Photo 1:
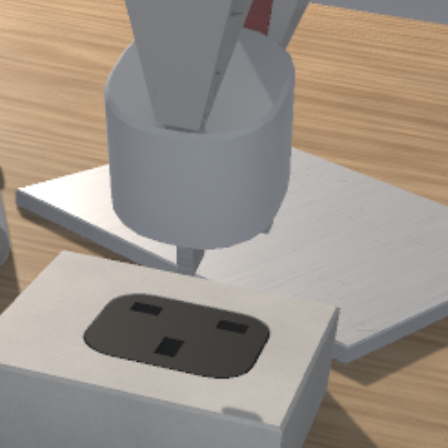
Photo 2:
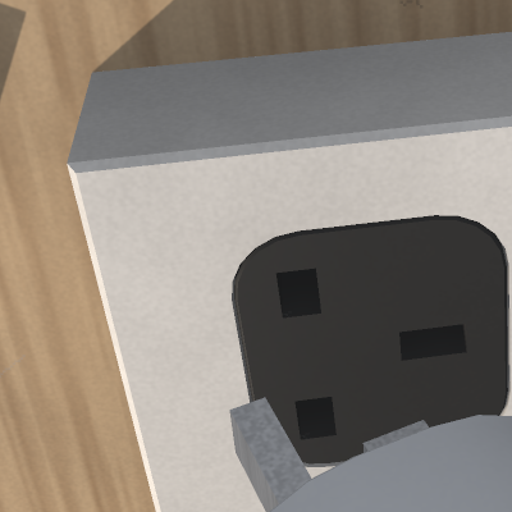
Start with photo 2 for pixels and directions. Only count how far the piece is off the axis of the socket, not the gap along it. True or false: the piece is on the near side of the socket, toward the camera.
True

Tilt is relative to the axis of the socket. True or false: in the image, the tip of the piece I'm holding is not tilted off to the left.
False

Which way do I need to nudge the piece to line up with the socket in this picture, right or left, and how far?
Right, 7 mm

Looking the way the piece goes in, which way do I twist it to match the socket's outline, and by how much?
Counterclockwise, 2°

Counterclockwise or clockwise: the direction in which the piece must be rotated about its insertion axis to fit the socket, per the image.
counterclockwise
